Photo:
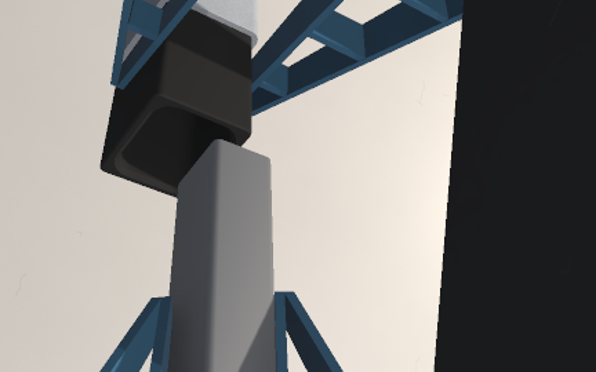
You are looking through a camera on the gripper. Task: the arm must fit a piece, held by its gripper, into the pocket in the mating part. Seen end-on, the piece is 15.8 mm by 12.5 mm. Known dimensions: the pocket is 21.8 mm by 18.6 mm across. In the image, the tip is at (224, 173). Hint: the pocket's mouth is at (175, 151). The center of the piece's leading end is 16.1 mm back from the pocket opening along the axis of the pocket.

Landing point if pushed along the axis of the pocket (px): (226, 114)
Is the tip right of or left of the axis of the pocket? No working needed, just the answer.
Right
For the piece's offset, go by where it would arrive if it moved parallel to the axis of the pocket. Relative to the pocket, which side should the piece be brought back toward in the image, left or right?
Left
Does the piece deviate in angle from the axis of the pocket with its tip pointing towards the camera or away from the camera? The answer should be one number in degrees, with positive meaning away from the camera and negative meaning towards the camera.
0
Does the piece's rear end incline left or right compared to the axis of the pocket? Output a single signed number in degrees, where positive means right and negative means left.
0
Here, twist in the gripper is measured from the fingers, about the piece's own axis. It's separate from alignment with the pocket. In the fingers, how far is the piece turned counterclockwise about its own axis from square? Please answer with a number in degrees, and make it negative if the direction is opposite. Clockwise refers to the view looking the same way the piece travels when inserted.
-31
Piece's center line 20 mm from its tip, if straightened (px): (220, 261)
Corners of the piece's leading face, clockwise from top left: (216, 137), (273, 159), (231, 206), (175, 187)
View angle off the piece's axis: 49°
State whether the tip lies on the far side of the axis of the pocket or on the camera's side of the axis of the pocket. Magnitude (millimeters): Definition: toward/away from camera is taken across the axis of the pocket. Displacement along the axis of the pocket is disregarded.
12 mm to the camera's side
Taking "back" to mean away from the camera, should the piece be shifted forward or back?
back
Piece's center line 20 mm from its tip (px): (221, 261)
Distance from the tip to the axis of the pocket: 16 mm
